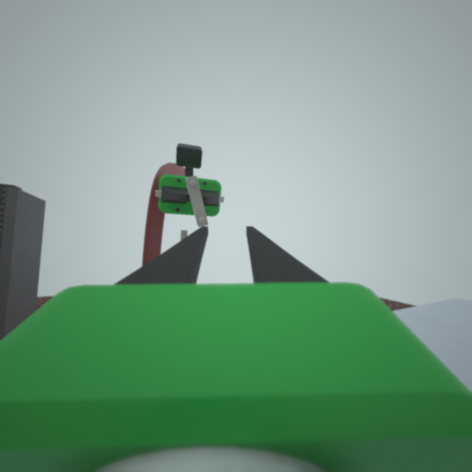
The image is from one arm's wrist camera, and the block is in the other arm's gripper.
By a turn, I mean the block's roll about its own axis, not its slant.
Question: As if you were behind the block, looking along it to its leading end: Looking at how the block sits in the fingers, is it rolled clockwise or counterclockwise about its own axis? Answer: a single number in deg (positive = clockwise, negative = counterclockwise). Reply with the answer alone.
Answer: 17
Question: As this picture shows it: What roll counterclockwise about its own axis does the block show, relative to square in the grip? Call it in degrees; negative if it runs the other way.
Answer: 17
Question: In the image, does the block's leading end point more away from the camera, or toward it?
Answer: Toward
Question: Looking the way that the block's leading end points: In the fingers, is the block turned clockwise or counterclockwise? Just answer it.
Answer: Clockwise
